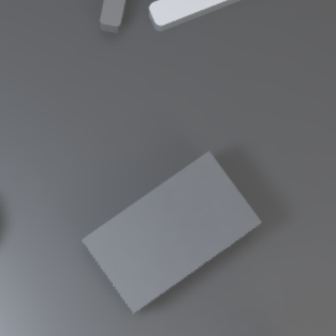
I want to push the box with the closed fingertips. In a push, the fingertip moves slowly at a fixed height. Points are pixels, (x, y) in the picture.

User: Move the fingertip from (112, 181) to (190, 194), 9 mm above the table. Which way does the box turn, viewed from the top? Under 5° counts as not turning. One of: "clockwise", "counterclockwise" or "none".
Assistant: clockwise

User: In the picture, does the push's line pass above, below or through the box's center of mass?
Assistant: Above it

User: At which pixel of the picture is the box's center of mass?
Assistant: (170, 233)

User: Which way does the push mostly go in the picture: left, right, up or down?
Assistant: right
